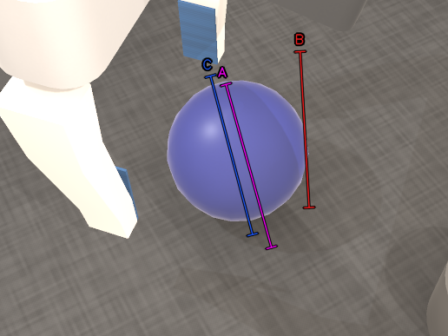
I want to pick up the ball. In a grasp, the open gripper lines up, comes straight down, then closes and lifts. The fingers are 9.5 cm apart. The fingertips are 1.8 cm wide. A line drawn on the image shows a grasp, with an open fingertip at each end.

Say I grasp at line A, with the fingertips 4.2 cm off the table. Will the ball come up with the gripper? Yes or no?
Yes
